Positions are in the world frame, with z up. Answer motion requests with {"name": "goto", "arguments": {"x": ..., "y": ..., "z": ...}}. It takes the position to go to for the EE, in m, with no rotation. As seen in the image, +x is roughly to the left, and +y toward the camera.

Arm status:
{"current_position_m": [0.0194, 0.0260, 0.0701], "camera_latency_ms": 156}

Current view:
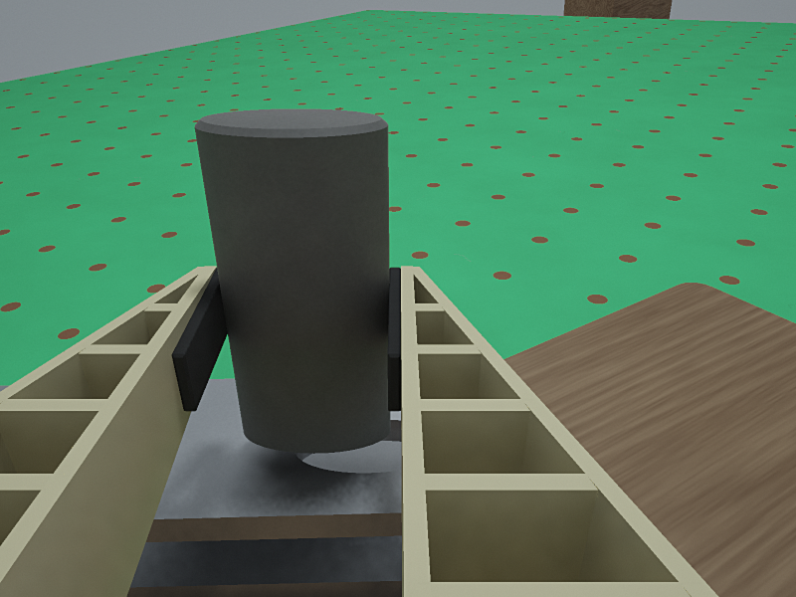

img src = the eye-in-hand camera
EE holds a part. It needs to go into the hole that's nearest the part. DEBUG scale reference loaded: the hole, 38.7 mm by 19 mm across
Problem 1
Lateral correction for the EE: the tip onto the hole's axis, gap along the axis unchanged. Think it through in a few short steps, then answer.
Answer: Now at [0.0194, 0.0260, 0.0701]
Move by [-0.0132, 0.0006, 0.0000]
x: 0.0194 - 0.0132 = 0.0062
y: 0.0260 + 0.0006 = 0.0266
z: 0.0701 + 0.0000 = 0.0701
Answer: {"name": "goto", "arguments": {"x": 0.0062, "y": 0.0266, "z": 0.0701}}
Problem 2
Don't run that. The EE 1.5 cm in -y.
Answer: {"name": "goto", "arguments": {"x": 0.0194, "y": 0.0110, "z": 0.0701}}
